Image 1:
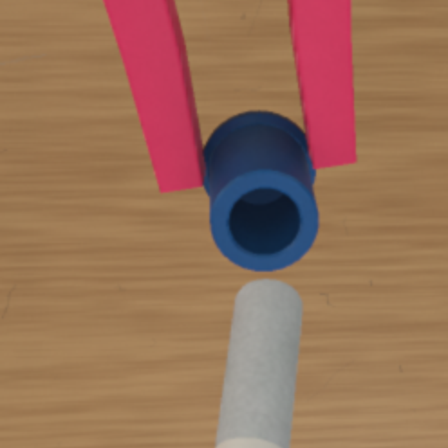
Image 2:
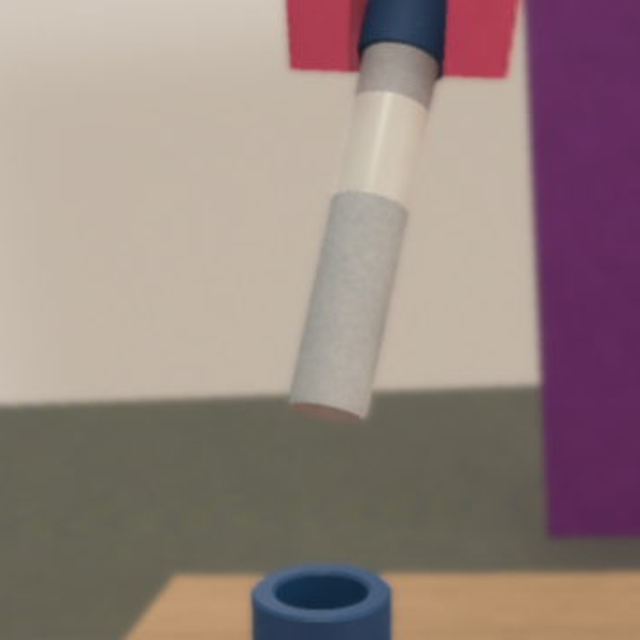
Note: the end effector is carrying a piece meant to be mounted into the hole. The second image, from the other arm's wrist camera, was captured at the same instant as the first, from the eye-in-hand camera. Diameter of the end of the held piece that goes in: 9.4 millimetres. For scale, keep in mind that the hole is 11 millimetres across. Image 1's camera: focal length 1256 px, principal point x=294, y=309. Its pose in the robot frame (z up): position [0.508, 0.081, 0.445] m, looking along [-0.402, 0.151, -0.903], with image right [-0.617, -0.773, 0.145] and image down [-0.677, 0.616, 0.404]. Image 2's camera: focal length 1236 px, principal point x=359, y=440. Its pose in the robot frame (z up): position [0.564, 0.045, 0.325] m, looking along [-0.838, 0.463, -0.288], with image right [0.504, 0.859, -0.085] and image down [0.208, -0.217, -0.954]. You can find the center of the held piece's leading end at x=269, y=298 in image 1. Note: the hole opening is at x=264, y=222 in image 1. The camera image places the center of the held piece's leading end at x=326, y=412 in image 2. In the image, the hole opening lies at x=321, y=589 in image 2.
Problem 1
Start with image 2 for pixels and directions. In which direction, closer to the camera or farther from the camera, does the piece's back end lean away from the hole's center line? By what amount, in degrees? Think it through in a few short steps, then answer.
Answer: If it were straight, the piece would be seen about 75° from end-on
It's seen about 101° from end-on
Its back end leans 101 - 75 = 26° farther from the camera, so its tip points closer to the camera
Final answer: 26° farther
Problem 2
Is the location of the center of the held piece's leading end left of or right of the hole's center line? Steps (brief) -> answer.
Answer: Tip at x=326, y=412, hole at x=321, y=589
Gap along the axis ≈ 20.8 mm
Pushed straight in, it lands at x=327, y=579
Its miss has a component of 6.3 px right
Scale that way ≈ 8.39 px/mm
Offset = 6.3 / 8.39 = 0.8 mm
Final answer: right
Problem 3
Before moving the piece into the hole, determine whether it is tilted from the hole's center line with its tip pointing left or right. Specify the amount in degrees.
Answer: 12° left
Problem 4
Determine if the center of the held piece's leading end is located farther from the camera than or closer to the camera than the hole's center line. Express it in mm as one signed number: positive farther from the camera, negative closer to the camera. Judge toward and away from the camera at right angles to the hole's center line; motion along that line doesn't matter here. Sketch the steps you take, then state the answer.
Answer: Image 2: tip at x=326, y=412, hole at x=321, y=589
Image 1: tip at x=269, y=298, hole at x=264, y=222
Let g be the gap along the axis, d the offset away from image 2's camera, and s the offset to the right in image 2
s ≈ 0.8 mm
In image 2 it looks 20.3 mm out along the axis: 0.92 g + 0.39 d = 20.3
In image 1 it looks 10.5 mm out along the axis: 0.36 g + 0.93 d + 0.07 s = 10.5
Solving: g = 20.7 mm, d = 3.2 mm
Final answer: 3.2
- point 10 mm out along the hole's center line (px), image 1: x=267, y=247
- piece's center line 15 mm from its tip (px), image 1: x=259, y=388
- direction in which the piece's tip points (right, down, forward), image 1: [0.08, -0.80, 0.60]
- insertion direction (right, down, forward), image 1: [-0.06, -0.42, 0.90]
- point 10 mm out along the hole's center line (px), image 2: x=320, y=509
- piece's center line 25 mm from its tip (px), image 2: x=369, y=211
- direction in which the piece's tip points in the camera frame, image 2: [-0.20, 0.96, -0.18]
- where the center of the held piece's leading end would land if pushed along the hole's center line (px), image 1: x=263, y=242
